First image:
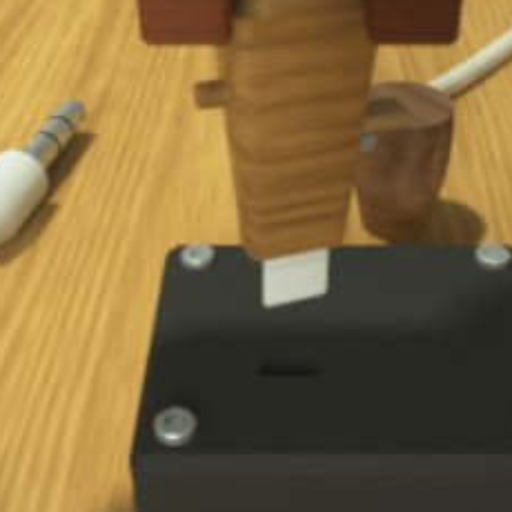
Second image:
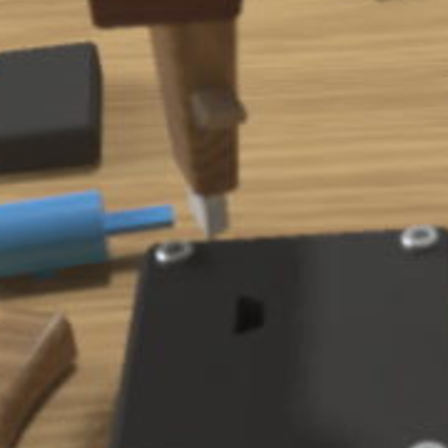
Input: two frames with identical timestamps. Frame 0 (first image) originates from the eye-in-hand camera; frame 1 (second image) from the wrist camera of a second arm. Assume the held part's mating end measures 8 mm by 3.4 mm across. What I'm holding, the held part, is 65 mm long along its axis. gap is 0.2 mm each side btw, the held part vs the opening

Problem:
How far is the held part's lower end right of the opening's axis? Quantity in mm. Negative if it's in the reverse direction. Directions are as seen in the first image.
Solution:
0.2
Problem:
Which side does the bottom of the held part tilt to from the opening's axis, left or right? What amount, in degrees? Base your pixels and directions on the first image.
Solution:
Left, 0.9°
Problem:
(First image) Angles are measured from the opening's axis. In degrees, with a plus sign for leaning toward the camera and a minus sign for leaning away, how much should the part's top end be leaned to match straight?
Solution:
+2.3°
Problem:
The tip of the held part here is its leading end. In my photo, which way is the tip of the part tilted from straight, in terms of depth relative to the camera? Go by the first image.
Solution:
Toward the camera
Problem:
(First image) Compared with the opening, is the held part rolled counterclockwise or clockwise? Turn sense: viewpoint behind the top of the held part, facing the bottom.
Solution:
Counterclockwise
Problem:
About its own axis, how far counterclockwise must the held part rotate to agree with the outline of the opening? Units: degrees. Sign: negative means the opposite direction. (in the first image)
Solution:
-21.0
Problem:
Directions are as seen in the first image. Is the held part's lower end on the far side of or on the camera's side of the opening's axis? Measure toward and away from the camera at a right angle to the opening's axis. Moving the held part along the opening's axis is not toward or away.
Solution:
Camera's side
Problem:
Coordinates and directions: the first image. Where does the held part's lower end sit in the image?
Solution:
[291, 292]
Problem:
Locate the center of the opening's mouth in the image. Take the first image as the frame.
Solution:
[289, 365]
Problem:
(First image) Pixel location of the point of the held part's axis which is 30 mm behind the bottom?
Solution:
[296, 58]
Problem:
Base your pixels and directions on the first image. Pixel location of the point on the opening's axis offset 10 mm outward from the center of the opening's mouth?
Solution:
[289, 308]
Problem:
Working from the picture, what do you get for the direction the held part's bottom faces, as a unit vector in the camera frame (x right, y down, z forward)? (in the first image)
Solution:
[-0.02, 0.84, 0.55]
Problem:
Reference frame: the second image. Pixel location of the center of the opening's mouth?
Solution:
[250, 314]
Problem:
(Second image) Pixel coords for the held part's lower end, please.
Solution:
[211, 220]
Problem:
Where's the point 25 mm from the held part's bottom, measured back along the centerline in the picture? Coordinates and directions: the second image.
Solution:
[191, 42]
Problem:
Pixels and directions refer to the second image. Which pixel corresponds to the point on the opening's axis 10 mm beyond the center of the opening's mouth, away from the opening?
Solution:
[241, 252]
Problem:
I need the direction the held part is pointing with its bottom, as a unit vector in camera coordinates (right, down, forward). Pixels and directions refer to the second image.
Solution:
[0.04, 0.72, 0.69]
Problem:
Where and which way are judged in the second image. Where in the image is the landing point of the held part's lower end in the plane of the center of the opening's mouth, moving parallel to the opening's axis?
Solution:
[226, 316]
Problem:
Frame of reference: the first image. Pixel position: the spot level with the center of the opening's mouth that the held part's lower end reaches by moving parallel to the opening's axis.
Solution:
[291, 382]
